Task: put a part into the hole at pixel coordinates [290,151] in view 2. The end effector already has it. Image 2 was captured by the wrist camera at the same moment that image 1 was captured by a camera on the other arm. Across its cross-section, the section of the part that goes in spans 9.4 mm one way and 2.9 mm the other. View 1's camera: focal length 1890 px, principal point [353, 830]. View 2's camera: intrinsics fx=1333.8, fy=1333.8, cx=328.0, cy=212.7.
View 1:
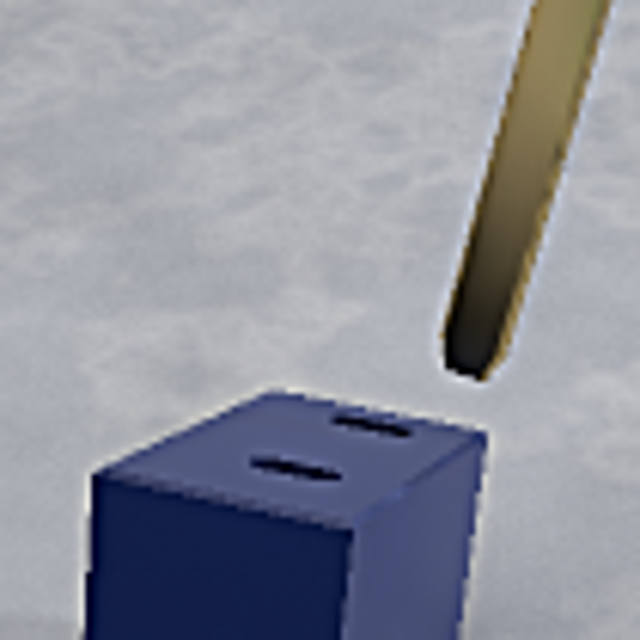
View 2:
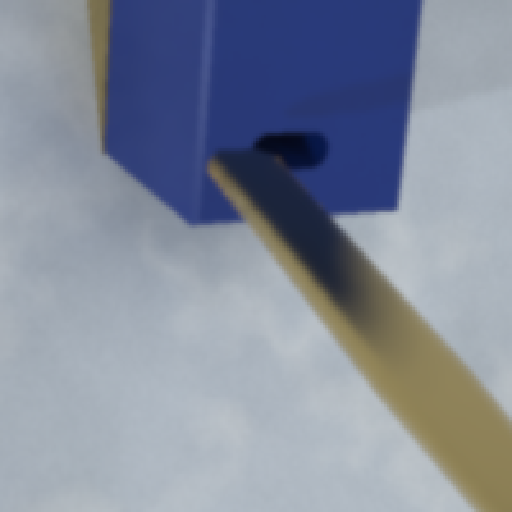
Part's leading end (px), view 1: [464, 375]
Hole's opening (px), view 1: [371, 425]
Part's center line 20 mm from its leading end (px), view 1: [509, 220]
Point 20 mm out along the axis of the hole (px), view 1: [389, 275]
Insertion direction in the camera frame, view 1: [-0.11, 0.90, 0.43]
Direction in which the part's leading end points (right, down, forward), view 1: [-0.26, 0.87, 0.42]
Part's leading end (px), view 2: [235, 155]
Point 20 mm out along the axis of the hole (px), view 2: [359, 194]
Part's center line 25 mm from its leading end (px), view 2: [296, 228]
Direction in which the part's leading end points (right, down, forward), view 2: [-0.33, -0.36, 0.87]
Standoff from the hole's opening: 9.6 mm
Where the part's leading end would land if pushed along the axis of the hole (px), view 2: [206, 135]
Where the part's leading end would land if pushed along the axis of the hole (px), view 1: [455, 447]
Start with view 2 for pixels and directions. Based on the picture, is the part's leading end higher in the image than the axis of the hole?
Yes
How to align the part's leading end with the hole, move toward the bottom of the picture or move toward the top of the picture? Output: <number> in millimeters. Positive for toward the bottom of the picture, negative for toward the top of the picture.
+4.1
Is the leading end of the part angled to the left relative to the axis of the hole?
No
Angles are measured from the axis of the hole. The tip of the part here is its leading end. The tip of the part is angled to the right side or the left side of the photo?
It is angled to the right side.
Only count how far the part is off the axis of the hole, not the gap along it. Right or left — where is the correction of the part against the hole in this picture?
Right
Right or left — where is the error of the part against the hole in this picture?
Left
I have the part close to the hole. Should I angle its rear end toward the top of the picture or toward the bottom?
Top
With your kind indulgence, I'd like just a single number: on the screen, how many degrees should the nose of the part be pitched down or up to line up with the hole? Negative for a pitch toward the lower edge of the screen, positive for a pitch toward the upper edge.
-2°
